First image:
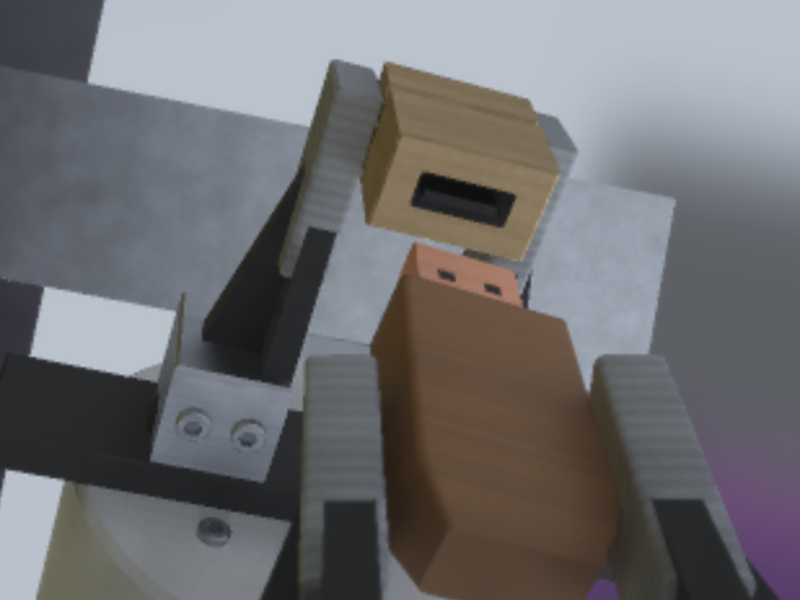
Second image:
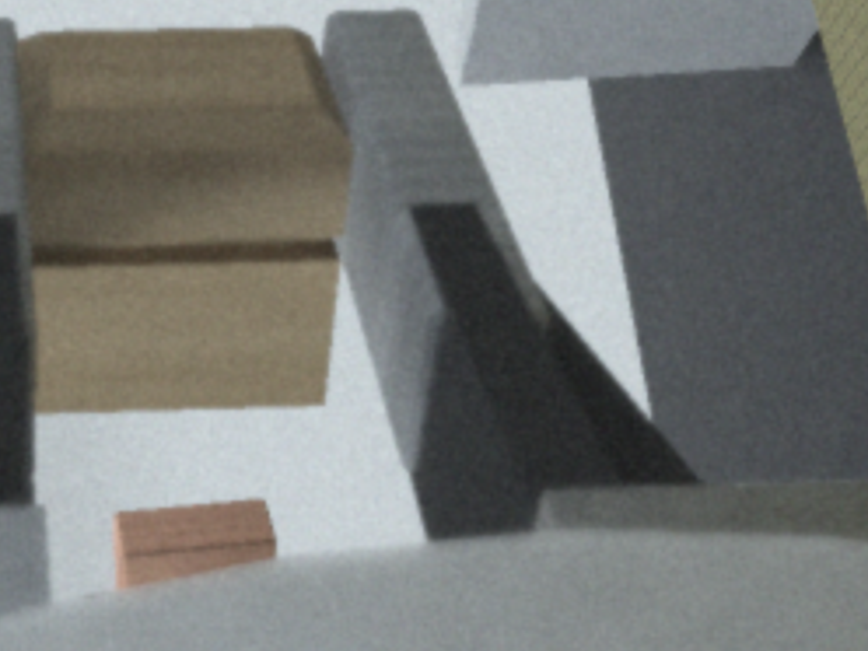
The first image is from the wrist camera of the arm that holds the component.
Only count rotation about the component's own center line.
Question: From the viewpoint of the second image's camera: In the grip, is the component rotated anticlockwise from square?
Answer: yes

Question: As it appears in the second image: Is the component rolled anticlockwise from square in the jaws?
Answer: yes

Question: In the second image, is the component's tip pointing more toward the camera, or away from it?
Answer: toward

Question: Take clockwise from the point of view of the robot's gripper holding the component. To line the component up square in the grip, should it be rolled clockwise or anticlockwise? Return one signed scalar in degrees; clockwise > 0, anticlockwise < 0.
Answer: -19

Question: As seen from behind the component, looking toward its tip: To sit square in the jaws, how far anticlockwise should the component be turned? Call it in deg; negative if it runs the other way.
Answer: 19
